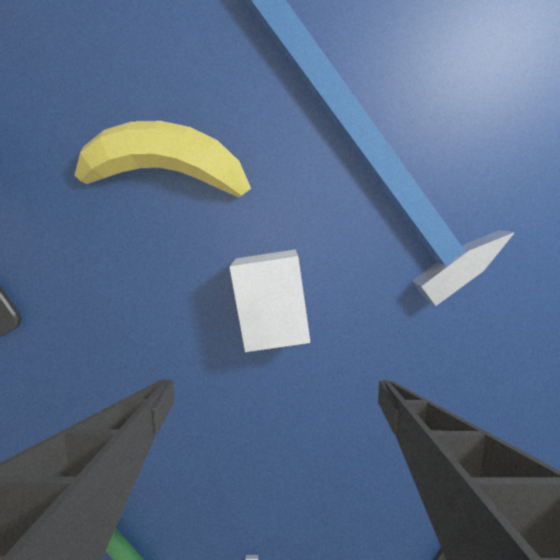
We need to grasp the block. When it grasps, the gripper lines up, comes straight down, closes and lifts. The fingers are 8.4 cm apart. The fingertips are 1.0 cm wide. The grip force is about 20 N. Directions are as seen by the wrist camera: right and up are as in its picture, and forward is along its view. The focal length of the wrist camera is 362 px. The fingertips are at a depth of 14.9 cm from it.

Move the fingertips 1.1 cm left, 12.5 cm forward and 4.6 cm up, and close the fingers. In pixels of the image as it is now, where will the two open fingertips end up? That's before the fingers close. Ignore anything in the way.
(207, 279) and (318, 279)

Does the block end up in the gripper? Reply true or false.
true

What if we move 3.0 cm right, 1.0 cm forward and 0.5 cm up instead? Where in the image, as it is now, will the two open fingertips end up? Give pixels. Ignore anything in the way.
(250, 373) and (440, 373)

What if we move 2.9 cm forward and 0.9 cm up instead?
(191, 354) and (362, 354)

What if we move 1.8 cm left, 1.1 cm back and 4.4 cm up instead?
(118, 283) and (338, 284)

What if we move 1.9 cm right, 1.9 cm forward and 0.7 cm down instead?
(226, 393) and (407, 394)

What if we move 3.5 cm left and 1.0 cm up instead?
(88, 366) and (293, 367)

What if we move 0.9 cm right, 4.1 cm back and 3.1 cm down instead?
(162, 538) and (443, 538)

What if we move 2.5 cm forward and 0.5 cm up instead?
(189, 364) and (364, 365)
